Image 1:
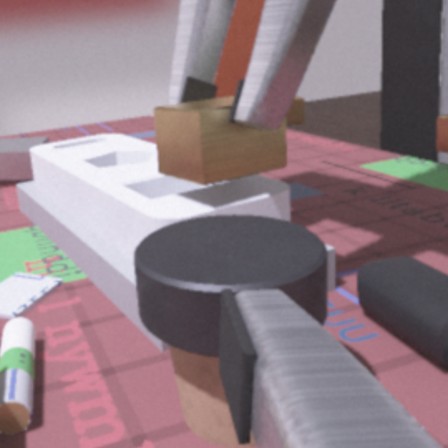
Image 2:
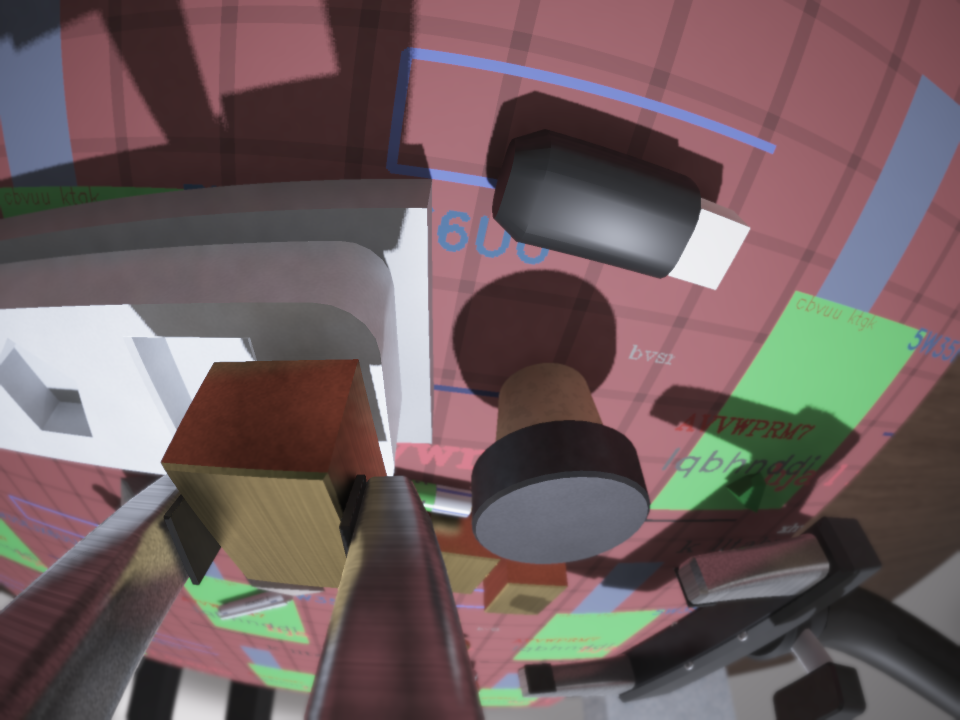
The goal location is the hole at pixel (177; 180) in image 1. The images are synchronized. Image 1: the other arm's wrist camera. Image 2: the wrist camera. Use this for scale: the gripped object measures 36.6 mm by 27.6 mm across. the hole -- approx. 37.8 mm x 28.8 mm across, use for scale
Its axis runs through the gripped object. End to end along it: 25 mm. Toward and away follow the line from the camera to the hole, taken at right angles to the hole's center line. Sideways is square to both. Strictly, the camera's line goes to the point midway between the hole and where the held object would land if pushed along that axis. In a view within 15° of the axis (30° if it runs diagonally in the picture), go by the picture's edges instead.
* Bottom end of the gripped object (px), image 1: x=221, y=171
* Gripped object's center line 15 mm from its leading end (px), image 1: x=219, y=130
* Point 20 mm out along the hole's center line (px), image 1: x=173, y=132
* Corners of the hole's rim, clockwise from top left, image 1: x=120, y=182, x=198, y=166, x=237, y=178, x=152, y=198
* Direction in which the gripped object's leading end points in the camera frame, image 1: [0.08, 0.98, 0.21]
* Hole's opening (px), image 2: x=210, y=407
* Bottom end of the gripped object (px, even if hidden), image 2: x=309, y=430
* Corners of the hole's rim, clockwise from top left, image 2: x=128, y=341, x=245, y=342, x=287, y=463, x=186, y=455
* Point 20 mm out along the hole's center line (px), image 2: x=179, y=479
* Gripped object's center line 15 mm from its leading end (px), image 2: x=289, y=492
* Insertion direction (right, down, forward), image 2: [-0.02, -0.66, 0.75]
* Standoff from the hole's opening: 8.1 mm
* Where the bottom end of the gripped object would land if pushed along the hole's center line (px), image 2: x=317, y=400
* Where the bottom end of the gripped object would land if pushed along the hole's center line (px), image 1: x=222, y=192
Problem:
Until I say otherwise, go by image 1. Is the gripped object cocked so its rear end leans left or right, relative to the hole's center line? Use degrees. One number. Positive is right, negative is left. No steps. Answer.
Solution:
0.5
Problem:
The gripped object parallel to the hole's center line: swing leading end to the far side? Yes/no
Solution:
Yes
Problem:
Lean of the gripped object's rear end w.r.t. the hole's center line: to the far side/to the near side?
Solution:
Far side
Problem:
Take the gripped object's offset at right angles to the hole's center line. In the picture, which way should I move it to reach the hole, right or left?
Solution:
left
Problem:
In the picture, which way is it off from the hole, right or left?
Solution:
right
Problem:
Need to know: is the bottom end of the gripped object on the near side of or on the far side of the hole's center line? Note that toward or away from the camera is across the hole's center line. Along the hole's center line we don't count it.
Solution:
Near side
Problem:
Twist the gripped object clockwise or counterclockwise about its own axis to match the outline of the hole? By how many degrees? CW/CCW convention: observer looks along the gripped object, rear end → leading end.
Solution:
4.2° clockwise
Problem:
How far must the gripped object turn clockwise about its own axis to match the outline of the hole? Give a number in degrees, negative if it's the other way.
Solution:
4.2
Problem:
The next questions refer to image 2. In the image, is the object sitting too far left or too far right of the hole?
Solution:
Right
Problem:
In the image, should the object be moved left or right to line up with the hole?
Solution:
Left
